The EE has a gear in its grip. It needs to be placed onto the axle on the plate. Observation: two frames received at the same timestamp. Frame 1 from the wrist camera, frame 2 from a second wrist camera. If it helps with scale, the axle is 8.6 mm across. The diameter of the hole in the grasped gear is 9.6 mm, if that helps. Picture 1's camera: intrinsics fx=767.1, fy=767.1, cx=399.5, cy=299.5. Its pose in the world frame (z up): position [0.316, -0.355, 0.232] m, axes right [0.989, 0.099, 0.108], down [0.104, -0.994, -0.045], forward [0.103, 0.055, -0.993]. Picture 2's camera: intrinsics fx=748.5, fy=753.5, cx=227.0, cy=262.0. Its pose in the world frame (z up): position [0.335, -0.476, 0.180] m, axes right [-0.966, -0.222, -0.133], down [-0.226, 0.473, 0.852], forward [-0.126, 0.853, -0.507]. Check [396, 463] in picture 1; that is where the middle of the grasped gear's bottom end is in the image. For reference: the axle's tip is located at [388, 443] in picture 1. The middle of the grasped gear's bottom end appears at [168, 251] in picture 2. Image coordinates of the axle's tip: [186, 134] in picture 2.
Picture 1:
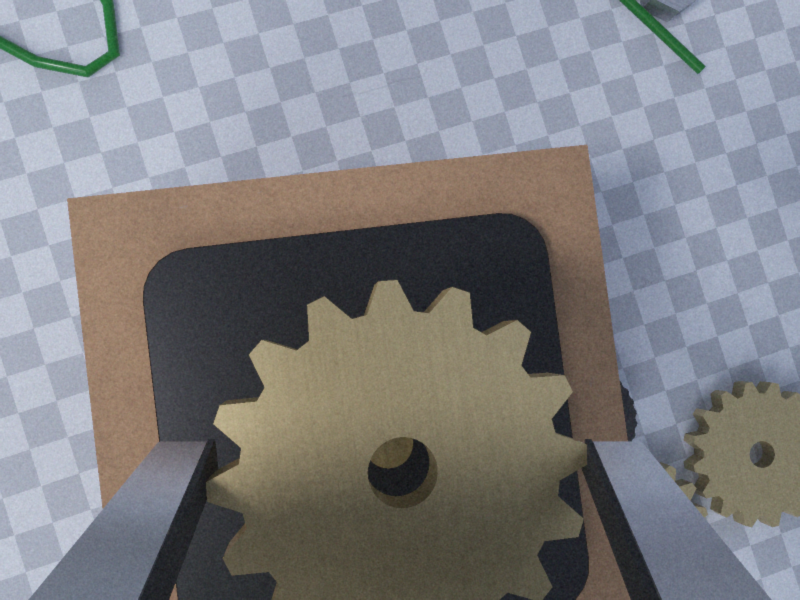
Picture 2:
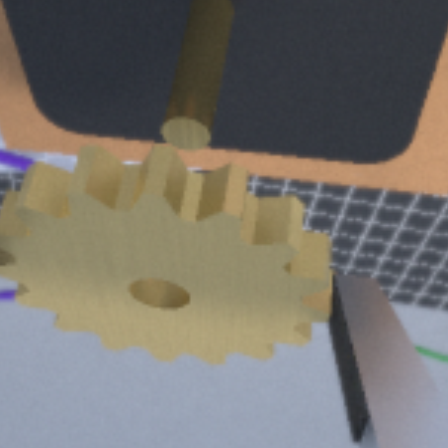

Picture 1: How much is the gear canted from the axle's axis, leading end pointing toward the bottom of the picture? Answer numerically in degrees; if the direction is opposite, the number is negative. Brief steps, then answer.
Leading end at [396, 463]
10 mm back along its center line: [404, 475]
If it were straight, that would be at [404, 475]
The difference has a component of 0.0 px toward the bottom of the picture
At about 7.56 px/mm, that's 0.0 / 7.56 = 0.0 mm
Its tail end leans asin(0.0 / 10) = 0° that way
So: 0

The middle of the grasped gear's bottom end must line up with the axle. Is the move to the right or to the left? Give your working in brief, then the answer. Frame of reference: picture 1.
Leading end at [396, 463], axle at [388, 443]
Gap along the axis ≈ 23.5 mm
Pushed straight on, it lands at [383, 440]
Its miss has a component of 5.6 px to the left
Scale that way ≈ 5.63 px/mm
Offset = 5.6 / 5.63 = 1.0 mm
So: Right

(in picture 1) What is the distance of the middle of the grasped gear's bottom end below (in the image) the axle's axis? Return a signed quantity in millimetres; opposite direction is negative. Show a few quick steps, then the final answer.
Leading end at [396, 463], axle at [388, 443]
Gap along the axis ≈ 23.5 mm
Pushed straight on, it lands at [383, 440]
Its miss has a component of 2.9 px toward the top of the picture
Scale that way ≈ 5.69 px/mm
Offset = 2.9 / 5.69 = 0.5 mm
So: -0.5

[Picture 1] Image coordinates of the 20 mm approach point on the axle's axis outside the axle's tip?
[401, 462]

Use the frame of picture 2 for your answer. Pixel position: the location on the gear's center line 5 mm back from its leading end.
[162, 278]

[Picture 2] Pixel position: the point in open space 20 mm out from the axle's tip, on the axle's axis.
[166, 230]

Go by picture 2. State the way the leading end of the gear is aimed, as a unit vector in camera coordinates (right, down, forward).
[0.13, -0.85, 0.51]

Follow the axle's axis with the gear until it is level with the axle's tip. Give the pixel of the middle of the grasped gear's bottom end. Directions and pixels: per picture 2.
[191, 137]
